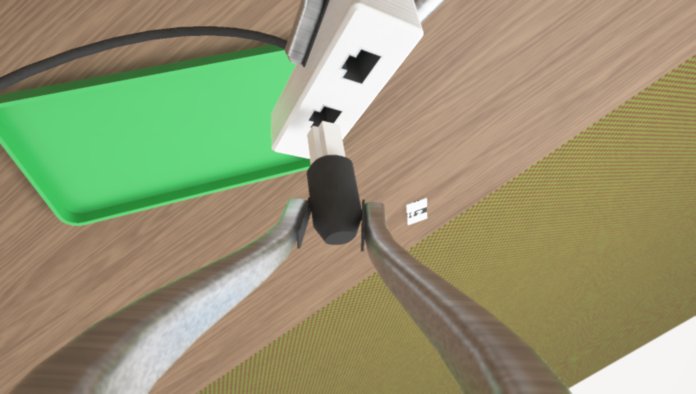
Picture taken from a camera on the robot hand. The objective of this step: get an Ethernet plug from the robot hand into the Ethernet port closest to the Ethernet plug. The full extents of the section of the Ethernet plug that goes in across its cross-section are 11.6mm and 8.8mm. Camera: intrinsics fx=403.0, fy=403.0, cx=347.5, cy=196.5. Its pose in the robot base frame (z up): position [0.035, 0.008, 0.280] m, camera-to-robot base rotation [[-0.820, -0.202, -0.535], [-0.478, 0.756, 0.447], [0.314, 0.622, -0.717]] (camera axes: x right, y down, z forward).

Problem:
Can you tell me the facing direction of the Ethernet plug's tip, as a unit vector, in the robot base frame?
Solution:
[0.04, -0.37, -0.93]
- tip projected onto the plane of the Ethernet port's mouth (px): (322,118)
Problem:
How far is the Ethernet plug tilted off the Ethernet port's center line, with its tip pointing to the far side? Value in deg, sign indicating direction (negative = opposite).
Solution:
-1
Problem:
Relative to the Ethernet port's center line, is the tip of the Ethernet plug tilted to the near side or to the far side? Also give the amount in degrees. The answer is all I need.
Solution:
near side, 1°
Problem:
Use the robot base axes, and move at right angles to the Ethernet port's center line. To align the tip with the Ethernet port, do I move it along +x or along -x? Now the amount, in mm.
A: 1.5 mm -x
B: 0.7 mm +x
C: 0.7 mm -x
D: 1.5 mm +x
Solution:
A
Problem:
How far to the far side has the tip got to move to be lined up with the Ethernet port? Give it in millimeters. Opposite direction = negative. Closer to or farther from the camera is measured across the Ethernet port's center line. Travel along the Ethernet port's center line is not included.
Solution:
+0.8
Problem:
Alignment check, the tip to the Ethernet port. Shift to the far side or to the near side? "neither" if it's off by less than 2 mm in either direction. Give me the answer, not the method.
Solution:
neither
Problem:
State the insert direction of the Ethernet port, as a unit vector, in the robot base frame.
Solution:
[0.00, -0.38, -0.92]
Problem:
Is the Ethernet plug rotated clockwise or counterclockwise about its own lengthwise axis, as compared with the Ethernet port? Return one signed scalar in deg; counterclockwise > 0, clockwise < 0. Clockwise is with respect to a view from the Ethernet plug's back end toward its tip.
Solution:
0
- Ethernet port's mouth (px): (326,119)
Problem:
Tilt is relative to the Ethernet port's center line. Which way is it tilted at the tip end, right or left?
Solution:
left
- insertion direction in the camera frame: [-0.11, -0.87, 0.49]
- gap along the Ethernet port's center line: 6.6 mm
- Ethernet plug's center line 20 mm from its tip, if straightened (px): (328,180)
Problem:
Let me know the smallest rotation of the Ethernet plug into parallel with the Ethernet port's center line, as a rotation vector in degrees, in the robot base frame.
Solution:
[-1, 2, -1]
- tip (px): (323,132)
